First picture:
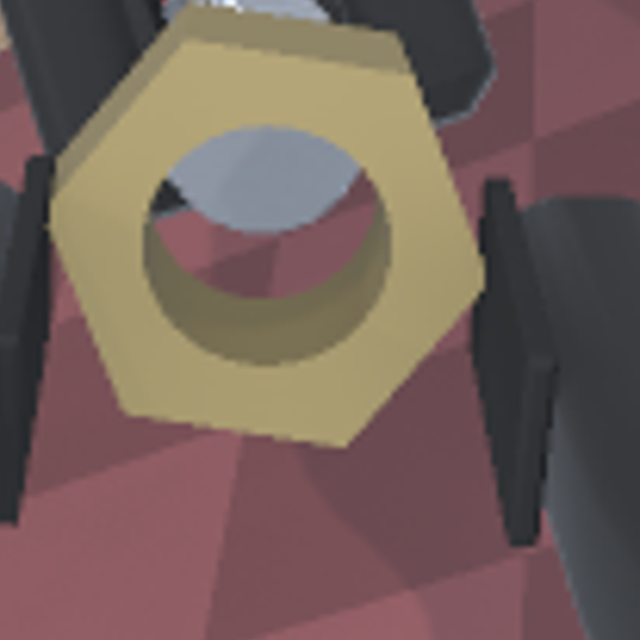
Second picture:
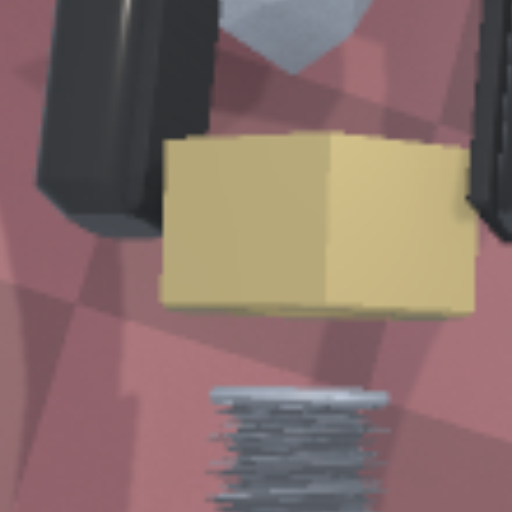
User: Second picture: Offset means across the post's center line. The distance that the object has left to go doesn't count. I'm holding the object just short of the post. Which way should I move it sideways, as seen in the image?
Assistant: Left.
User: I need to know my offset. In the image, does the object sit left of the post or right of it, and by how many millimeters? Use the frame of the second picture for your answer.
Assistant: Right of it, 0.6 mm
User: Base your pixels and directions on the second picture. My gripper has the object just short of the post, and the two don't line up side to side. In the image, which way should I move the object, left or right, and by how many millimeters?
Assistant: Left, 0.6 mm
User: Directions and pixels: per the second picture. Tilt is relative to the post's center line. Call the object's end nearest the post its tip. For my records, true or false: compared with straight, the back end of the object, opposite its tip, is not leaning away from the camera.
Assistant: True
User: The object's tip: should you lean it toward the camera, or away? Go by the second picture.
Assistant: toward
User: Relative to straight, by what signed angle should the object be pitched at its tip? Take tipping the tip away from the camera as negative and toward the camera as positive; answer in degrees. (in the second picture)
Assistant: +2°
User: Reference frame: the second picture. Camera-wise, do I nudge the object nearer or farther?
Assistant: nearer
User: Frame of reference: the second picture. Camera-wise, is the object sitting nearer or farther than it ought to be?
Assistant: farther
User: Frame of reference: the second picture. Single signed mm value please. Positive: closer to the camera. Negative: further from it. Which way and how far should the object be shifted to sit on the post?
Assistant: 1.4
